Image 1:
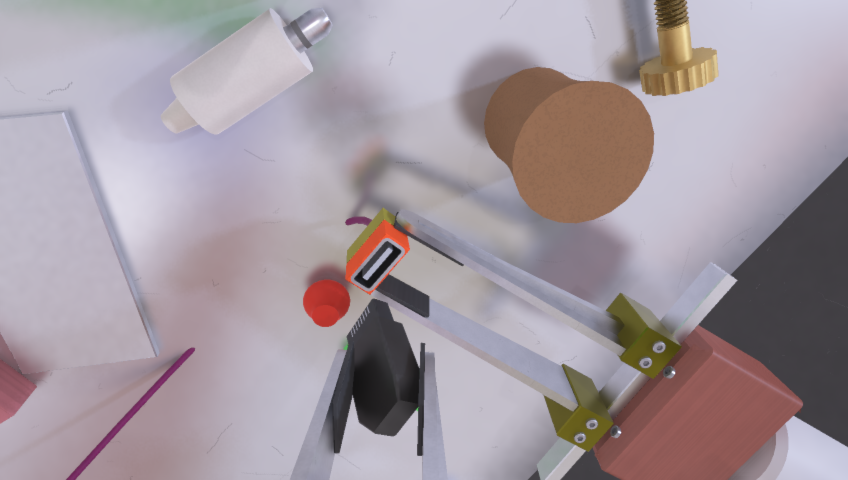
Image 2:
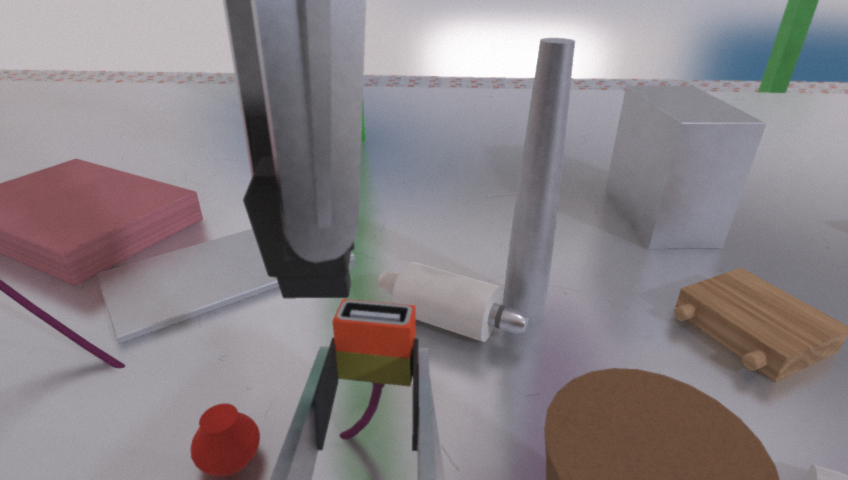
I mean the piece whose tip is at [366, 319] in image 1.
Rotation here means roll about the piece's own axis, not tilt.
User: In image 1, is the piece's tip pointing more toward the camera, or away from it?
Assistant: away
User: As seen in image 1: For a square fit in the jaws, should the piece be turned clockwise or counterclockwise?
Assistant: counterclockwise
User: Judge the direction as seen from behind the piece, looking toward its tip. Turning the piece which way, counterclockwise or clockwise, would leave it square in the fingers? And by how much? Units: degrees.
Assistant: 32.6° counterclockwise
